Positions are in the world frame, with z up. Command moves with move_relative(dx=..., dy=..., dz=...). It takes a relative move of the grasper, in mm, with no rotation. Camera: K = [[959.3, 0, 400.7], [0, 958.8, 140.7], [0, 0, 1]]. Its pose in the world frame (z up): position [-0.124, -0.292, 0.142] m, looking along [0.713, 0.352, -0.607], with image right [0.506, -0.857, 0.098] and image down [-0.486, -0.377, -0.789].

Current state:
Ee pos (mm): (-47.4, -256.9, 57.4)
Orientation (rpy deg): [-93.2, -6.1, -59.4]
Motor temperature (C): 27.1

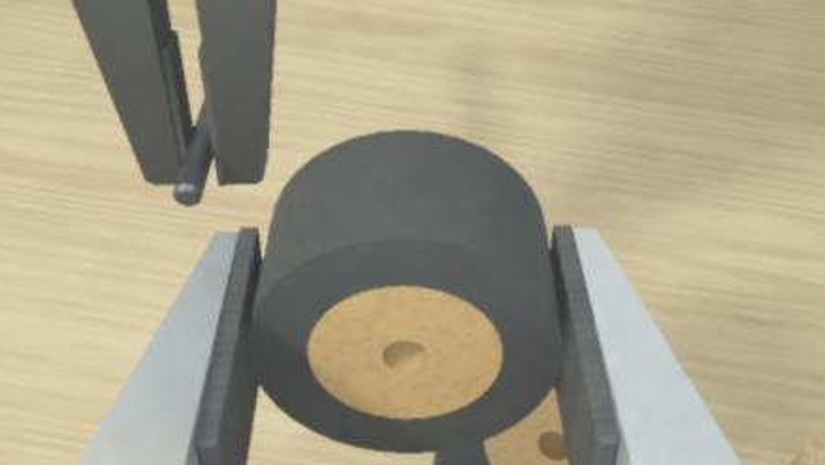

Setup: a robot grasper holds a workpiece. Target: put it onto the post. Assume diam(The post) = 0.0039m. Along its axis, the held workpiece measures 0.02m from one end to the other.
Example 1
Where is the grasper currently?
(-47.4, -256.9, 57.4)
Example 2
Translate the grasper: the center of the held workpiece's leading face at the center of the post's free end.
move_relative(dx=-8.3, dy=29.2, dz=-2.9)
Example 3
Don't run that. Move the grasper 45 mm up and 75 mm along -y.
move_relative(dx=0.0, dy=-75.0, dz=45.0)
